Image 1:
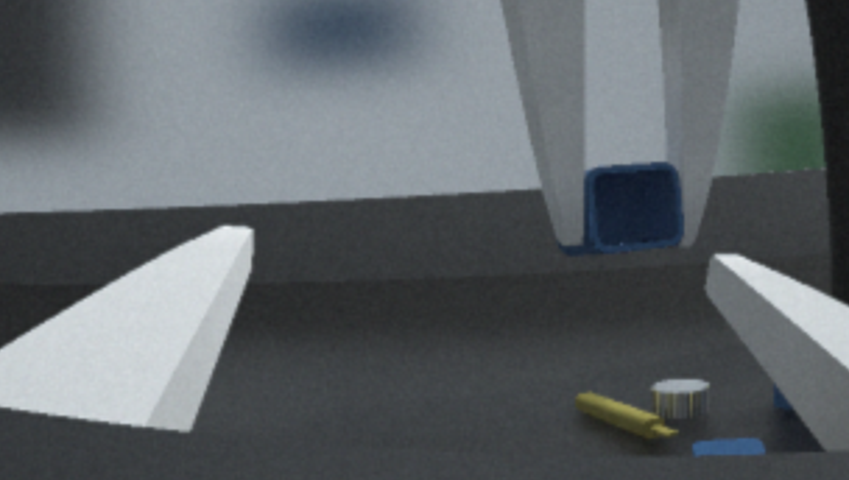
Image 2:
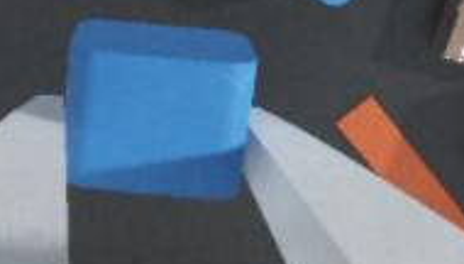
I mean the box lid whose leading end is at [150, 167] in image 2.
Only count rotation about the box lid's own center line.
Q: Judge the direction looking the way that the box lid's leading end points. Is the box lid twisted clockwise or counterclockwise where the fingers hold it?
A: clockwise
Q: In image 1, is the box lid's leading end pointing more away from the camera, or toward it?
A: toward
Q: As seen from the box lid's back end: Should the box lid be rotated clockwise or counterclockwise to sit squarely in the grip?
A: counterclockwise
